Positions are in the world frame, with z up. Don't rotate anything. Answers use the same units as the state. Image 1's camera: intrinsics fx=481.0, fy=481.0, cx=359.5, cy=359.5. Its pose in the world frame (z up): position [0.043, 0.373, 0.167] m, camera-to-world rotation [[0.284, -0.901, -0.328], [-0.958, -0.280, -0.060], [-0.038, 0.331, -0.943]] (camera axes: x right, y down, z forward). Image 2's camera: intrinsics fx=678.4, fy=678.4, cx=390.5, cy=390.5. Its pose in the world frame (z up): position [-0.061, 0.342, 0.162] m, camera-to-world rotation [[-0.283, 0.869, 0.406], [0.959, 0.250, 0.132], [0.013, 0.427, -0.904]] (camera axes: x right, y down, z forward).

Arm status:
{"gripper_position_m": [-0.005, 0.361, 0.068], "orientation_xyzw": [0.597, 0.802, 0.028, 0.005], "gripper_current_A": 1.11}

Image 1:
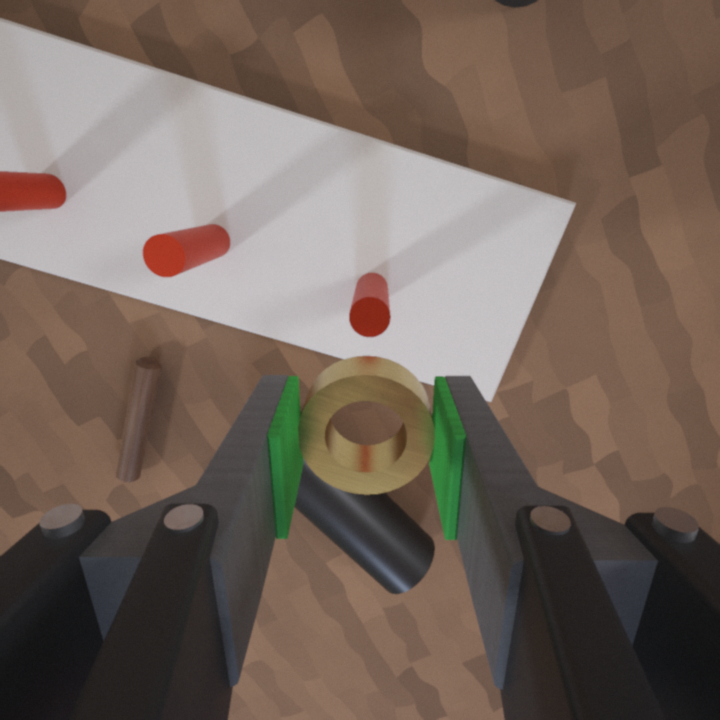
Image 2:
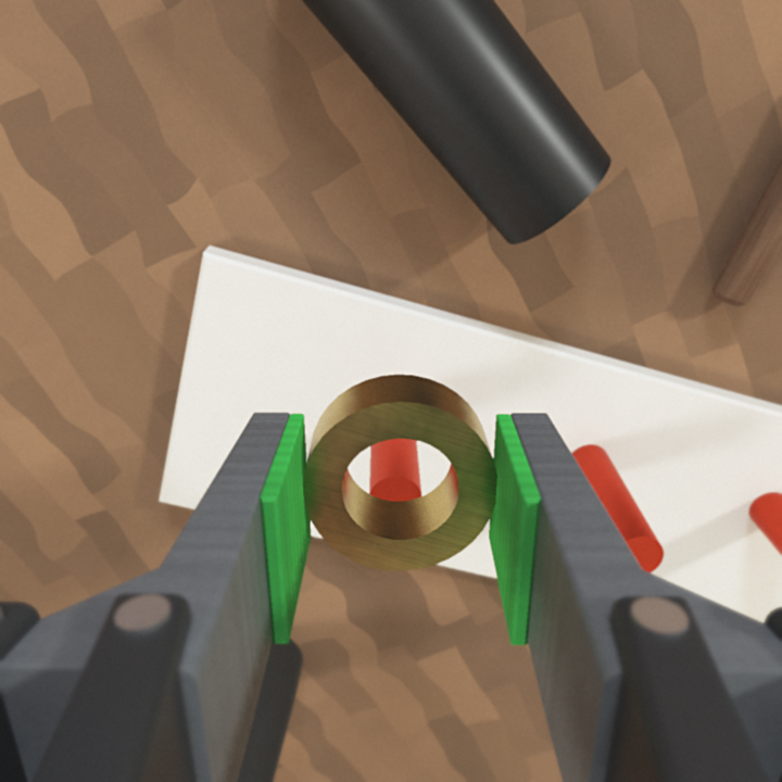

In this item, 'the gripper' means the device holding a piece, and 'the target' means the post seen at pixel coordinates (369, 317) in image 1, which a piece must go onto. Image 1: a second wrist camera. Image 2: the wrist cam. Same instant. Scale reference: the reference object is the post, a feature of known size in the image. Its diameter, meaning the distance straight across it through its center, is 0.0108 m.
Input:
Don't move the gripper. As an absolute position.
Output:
[-0.005, 0.361, 0.068]
